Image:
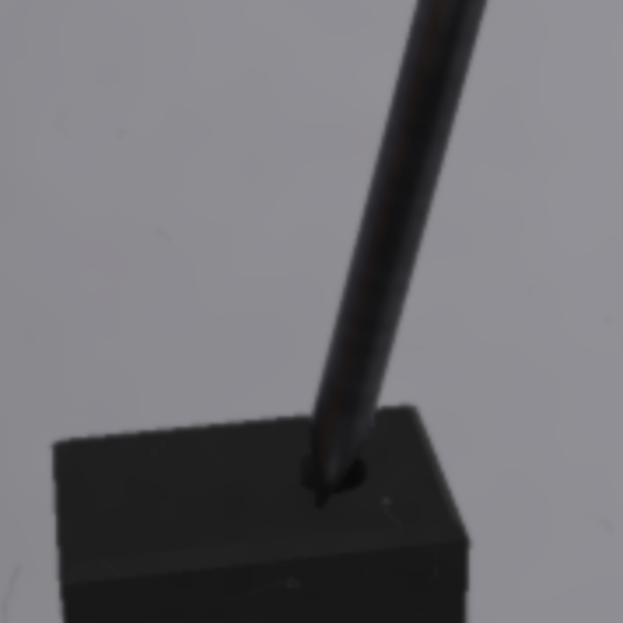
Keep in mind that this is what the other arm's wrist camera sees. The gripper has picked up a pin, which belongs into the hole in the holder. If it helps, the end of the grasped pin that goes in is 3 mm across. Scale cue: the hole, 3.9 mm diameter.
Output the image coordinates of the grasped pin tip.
[318, 505]
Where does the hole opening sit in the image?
[330, 470]
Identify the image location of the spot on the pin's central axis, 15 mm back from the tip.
[390, 235]
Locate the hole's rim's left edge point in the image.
[293, 471]
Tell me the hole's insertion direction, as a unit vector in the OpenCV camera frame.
[0.02, 0.89, 0.46]
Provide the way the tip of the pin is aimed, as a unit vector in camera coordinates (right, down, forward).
[-0.21, 0.90, 0.39]
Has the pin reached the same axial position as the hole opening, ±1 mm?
yes
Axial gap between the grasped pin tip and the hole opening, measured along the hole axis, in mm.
0 mm
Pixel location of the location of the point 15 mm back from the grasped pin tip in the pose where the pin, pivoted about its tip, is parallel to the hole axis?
[316, 237]
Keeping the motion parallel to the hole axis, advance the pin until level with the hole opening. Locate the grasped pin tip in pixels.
[318, 508]
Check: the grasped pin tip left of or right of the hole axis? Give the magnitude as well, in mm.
1 mm left
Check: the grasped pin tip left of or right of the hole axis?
left
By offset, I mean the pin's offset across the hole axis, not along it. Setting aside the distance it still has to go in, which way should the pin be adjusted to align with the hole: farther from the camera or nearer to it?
Farther
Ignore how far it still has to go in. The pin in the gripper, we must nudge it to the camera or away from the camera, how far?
Away from the camera, 3 mm.
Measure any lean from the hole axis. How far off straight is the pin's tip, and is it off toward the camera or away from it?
4°, toward the camera
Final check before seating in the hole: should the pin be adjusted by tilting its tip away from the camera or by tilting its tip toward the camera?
It should be adjusted by tilting its tip 4° away from the camera.
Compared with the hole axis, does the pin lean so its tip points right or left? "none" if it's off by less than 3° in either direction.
left
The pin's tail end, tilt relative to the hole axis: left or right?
right
